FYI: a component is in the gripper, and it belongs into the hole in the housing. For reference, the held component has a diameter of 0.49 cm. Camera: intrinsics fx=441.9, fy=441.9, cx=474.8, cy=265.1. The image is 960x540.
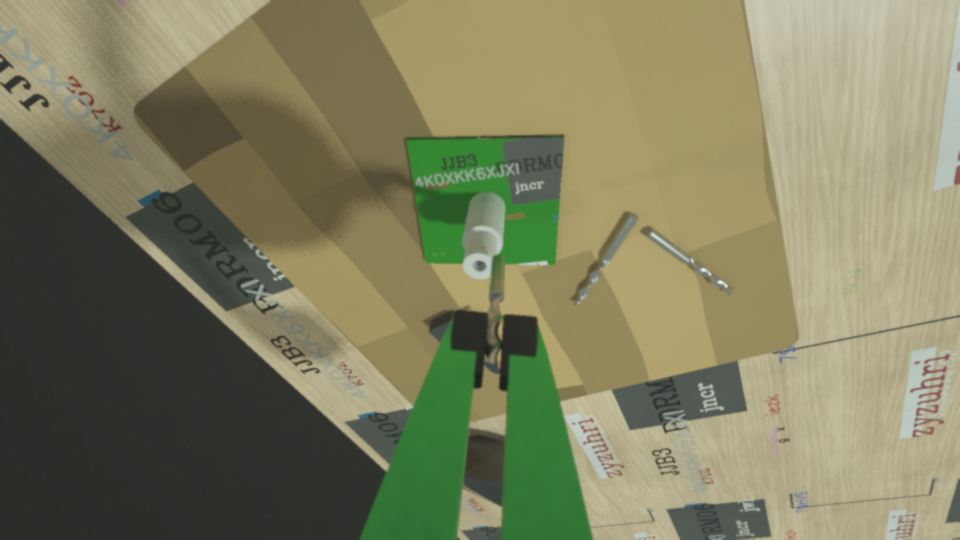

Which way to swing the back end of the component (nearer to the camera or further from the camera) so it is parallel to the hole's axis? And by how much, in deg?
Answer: 11 degrees further

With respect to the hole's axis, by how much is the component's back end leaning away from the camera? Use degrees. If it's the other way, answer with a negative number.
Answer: -11

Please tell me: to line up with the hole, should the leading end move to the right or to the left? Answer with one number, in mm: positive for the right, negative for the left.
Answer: -7

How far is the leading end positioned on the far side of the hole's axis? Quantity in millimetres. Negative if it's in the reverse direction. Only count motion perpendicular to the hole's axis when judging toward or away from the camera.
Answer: -9

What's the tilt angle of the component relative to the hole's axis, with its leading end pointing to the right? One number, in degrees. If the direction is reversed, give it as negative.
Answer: 0
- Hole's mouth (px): x=479, y=266
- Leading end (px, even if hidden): x=498, y=259
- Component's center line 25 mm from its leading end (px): x=496, y=296
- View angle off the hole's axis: 38 degrees
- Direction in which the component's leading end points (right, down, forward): [0.07, -0.46, 0.89]
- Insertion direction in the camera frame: [0.09, -0.61, 0.78]
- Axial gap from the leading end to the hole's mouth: 6 mm
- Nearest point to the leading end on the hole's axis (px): x=477, y=276
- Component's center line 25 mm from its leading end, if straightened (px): x=494, y=308
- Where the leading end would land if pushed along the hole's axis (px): x=499, y=250
